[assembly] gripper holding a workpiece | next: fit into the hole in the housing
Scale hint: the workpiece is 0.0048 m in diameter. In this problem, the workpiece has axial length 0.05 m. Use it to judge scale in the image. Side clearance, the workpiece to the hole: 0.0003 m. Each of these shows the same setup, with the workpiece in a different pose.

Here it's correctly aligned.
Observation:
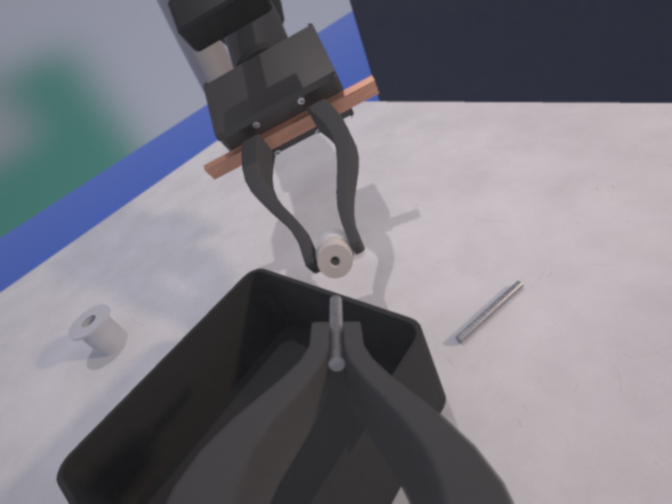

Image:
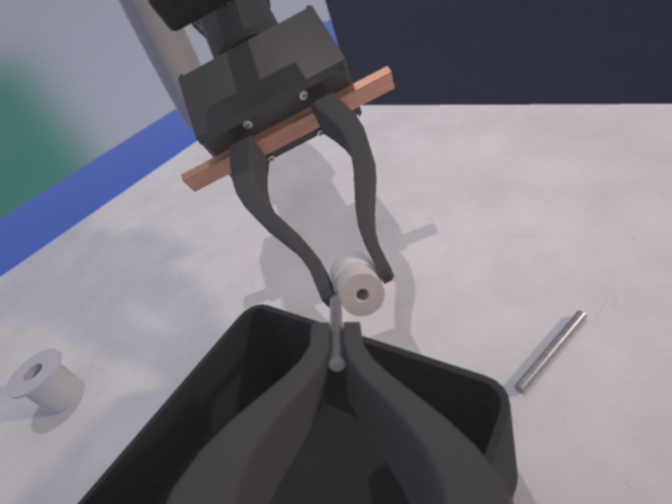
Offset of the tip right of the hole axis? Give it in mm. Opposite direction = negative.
-11.2
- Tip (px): [335, 300]
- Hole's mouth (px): [362, 295]

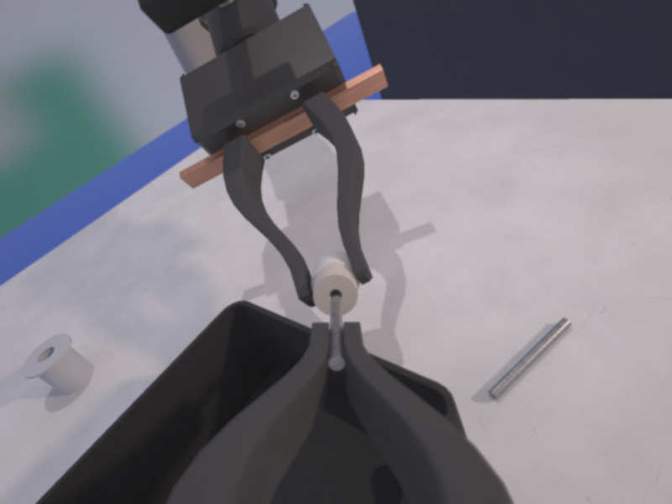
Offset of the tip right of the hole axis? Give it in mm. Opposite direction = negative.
0.1
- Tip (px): [335, 301]
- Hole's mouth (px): [335, 295]

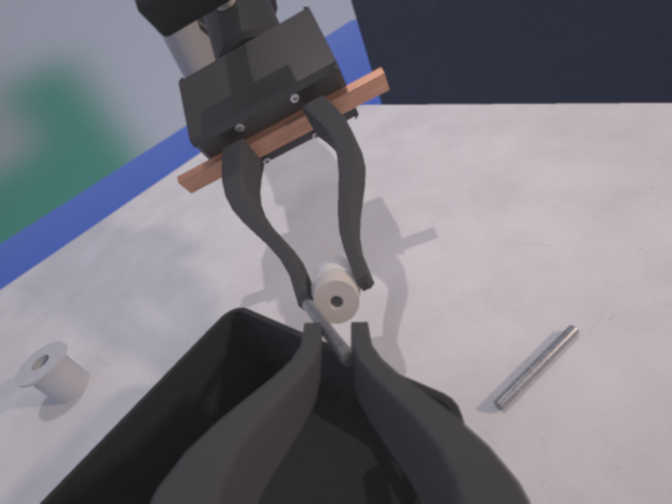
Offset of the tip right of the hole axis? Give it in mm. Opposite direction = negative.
-11.6
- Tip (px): [308, 304]
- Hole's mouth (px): [336, 302]

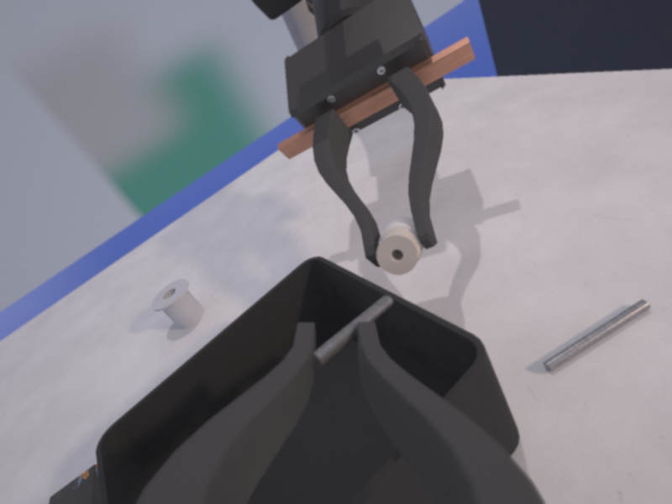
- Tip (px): [387, 301]
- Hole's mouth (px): [397, 255]

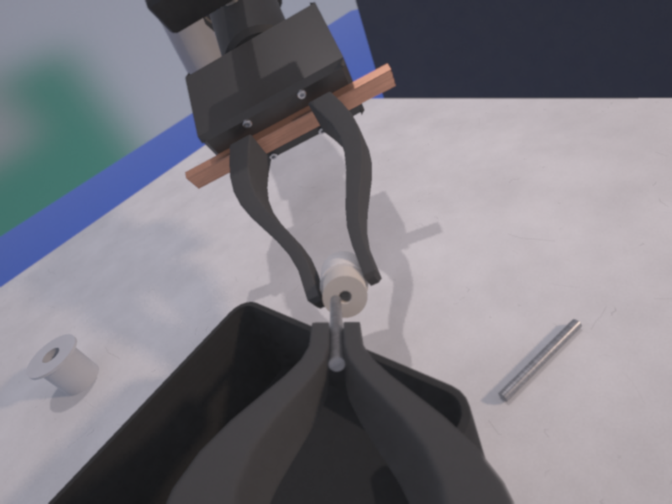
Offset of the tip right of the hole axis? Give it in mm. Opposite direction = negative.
-4.0
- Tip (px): [335, 300]
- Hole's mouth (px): [345, 297]

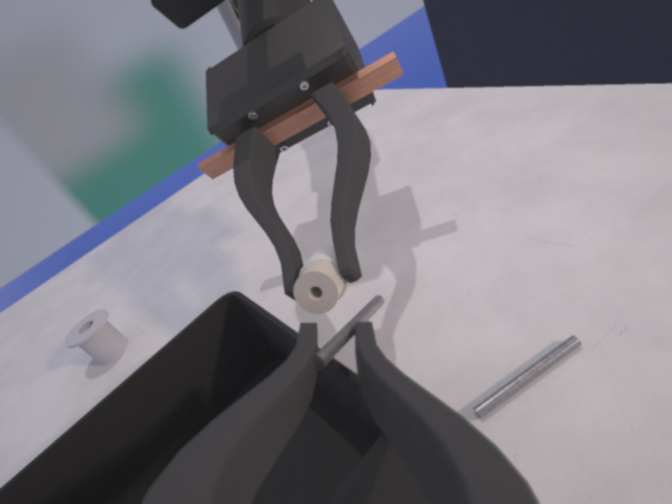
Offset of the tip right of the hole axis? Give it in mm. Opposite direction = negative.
25.2
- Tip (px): [379, 300]
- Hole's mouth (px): [315, 293]

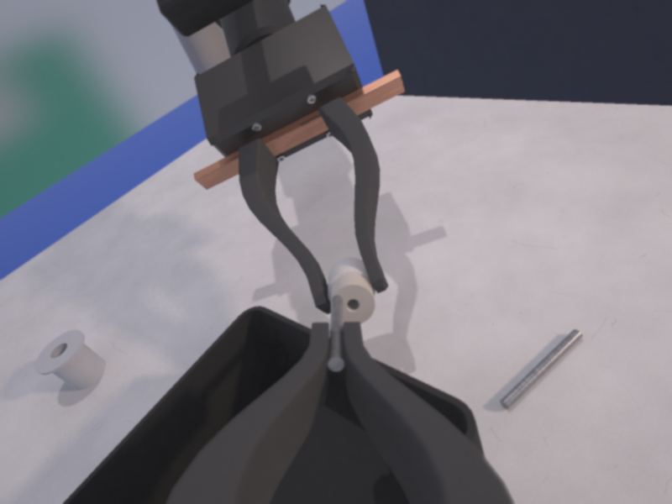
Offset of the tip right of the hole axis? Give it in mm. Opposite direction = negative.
-6.5
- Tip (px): [337, 300]
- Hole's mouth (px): [353, 305]
